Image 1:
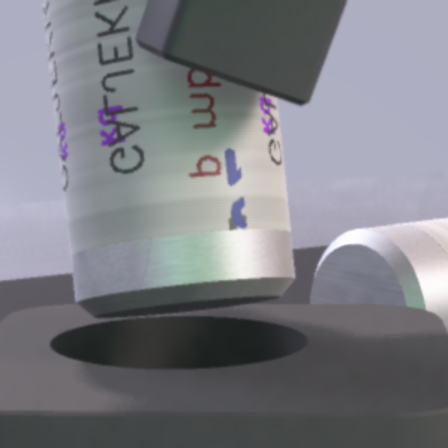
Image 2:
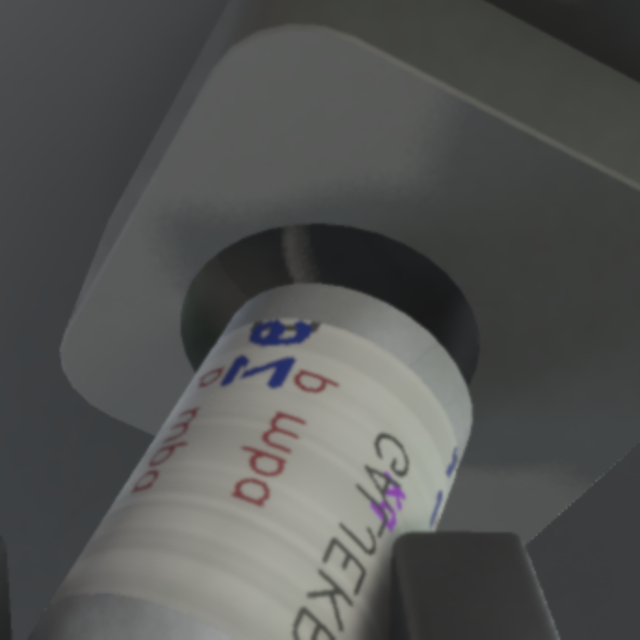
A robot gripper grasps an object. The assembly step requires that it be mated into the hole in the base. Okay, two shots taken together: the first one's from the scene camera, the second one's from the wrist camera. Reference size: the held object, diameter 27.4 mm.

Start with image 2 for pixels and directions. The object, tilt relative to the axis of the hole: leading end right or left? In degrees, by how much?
Right, 15 degrees
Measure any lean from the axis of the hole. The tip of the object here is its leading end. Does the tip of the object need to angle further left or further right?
Further left
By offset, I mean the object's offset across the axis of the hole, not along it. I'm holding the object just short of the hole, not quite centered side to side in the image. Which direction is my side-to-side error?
Rightward.
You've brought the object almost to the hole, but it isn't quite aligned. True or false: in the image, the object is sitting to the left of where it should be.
False
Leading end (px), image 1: [187, 307]
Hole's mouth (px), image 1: [178, 340]
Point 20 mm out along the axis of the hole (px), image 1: [176, 181]
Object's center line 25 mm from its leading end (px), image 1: [165, 106]
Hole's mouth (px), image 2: [327, 342]
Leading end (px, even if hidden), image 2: [349, 375]
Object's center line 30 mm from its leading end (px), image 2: [236, 602]
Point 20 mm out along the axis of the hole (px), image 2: [308, 485]
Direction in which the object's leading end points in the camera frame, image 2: [0.39, -0.54, 0.74]
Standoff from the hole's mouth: 4.8 mm
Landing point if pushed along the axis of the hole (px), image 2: [353, 344]
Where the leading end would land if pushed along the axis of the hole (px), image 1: [187, 344]
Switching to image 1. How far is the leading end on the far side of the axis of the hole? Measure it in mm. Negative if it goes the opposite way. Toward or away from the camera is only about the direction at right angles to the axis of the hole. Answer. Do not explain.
-2.6
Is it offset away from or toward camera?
Toward
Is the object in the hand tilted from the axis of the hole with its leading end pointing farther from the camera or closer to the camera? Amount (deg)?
Closer, 14 degrees
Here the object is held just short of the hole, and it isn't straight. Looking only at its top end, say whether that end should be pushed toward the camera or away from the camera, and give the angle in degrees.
Toward the camera, 14°
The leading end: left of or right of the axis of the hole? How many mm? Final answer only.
Right, 1.1 mm
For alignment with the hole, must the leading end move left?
Yes
